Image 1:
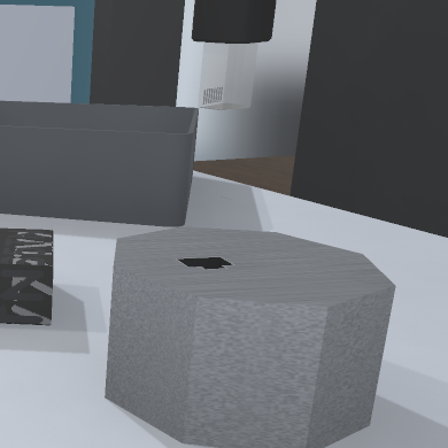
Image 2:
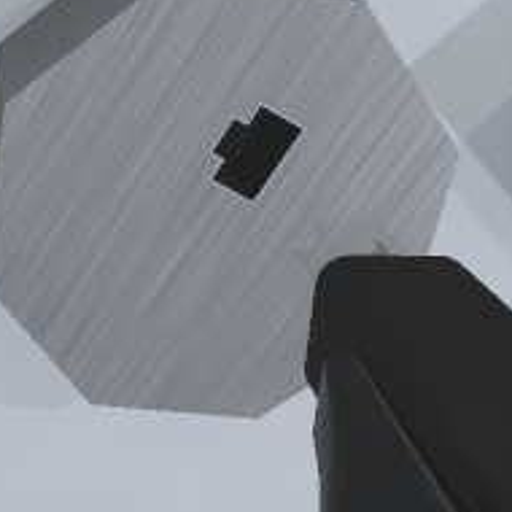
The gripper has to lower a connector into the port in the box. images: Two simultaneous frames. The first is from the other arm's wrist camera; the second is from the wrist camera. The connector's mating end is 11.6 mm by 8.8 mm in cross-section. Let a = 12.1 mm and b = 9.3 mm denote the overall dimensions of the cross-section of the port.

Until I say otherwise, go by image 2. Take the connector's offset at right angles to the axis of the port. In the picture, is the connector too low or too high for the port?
It's too low in the picture.
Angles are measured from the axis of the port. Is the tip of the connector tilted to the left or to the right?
The tip is tilted to the right.
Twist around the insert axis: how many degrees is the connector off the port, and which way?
28.7°, counterclockwise
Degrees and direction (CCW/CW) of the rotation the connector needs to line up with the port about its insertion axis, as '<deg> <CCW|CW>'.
28.7 CW
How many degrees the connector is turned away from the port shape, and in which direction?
28.7° counterclockwise
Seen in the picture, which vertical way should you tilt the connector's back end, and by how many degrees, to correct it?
Down, 3.3°
